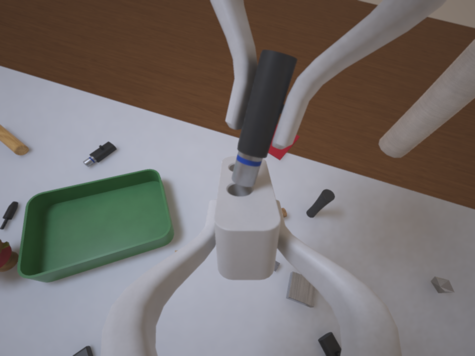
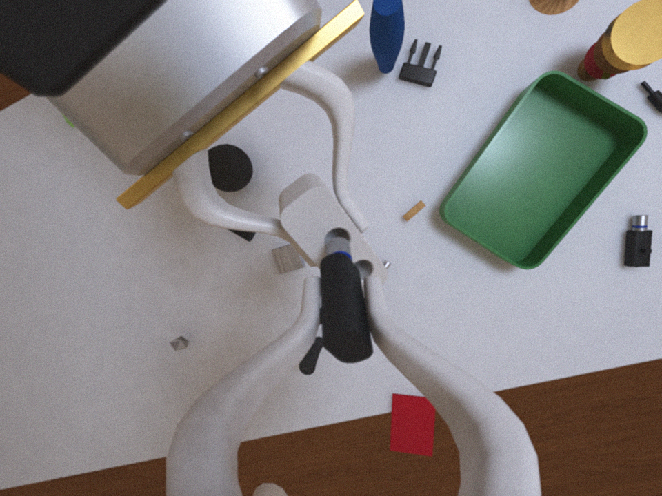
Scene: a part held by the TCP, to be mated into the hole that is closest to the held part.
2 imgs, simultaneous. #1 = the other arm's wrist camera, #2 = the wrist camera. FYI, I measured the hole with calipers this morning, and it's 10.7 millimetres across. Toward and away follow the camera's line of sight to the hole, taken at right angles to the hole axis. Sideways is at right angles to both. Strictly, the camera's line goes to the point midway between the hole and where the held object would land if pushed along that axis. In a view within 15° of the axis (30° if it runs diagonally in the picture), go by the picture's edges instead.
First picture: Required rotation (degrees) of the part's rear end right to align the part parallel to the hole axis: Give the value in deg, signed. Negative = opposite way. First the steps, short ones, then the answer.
Tip at [242, 181]
30 mm back along its center line: [263, 110]
If it were straight, that would be at [244, 109]
The difference has a component of 19.6 px right
At about 2.75 px/mm, that's 19.6 / 2.75 = 7.1 mm
Its rear end leans asin(7.1 / 30) = 14° that way, so its tip points left
Answer: -14

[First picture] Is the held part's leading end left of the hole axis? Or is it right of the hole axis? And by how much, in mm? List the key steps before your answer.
Tip at [242, 181], hole at [240, 188]
Gap along the axis ≈ 3.2 mm
Pushed straight in, it lands at [242, 187]
Its miss has a component of 2.8 px right
Scale that way ≈ 2.32 px/mm
Offset = 2.8 / 2.32 = 1.2 mm
Answer: right, 1.2 mm

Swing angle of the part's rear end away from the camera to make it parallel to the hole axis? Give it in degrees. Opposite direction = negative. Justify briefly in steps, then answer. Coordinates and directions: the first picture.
If it were straight, the part would be seen about 59° from end-on
It's seen about 67° from end-on
Its rear end leans 67 - 59 = 8° farther from the camera, so its tip points closer to the camera
Answer: -8
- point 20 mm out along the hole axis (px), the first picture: [240, 145]
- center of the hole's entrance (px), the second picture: [337, 240]
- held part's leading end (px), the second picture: [337, 246]
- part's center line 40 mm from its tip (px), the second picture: [346, 325]
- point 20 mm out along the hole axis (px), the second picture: [348, 262]
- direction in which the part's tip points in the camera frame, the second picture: [-0.05, -0.64, 0.77]
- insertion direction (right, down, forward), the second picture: [-0.18, -0.43, 0.88]
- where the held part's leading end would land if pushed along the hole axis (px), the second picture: [336, 243]

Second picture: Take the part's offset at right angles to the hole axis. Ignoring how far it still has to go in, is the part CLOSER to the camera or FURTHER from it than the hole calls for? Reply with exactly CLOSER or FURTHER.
FURTHER

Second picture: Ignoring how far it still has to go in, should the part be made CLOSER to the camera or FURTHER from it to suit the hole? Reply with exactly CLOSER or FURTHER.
CLOSER
